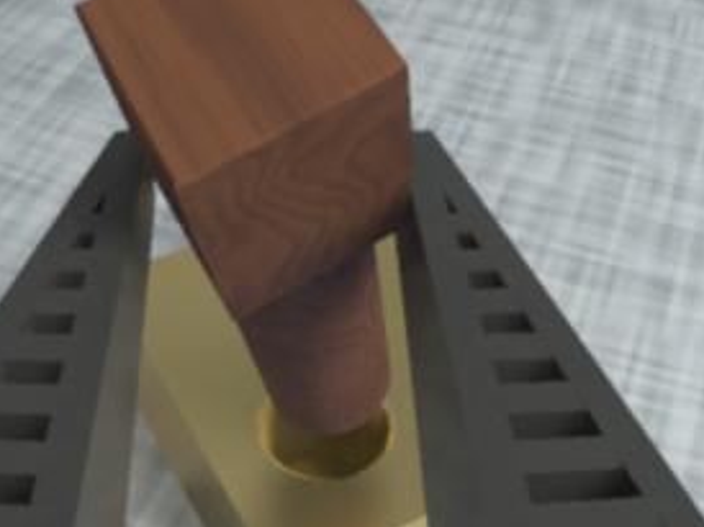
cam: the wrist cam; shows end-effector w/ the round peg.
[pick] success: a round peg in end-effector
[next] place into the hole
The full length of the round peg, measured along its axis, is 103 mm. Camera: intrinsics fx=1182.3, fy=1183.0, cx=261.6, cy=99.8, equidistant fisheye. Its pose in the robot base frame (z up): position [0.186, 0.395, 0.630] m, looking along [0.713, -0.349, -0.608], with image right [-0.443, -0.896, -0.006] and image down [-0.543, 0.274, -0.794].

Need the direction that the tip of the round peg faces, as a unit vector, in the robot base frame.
[0.26, -0.27, -0.93]
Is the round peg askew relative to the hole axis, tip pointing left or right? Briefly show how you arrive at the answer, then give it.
Tip at [329, 378]
50 mm back along its center line: [296, 261]
If it were straight, that would be at [340, 152]
The difference has a component of 37.5 px left
At about 7.35 px/mm, that's 37.5 / 7.35 = 5.1 mm
Its top leans asin(5.1 / 50) = 6° that way, so its tip points right
Final answer: Right
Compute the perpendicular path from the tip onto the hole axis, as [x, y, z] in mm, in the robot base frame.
[0.9, -0.5, 0.0]
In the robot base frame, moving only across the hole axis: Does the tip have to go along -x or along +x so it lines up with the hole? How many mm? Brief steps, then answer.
Move right ≈ 0.0 mm, along [-0.51, -0.86, 0.00]
Move to the far side ≈ 1.0 mm, along [0.86, -0.51, 0.00]
x: 0.0 × -0.51 + 1.0 × 0.86 = 0.9 mm
Final answer: +x, 0.9 mm
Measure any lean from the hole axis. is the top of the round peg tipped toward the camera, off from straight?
yes
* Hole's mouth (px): [326, 423]
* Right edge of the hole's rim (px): [390, 426]
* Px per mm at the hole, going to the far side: 4.4
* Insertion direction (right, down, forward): [0.01, 0.79, 0.61]
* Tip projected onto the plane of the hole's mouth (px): [326, 428]
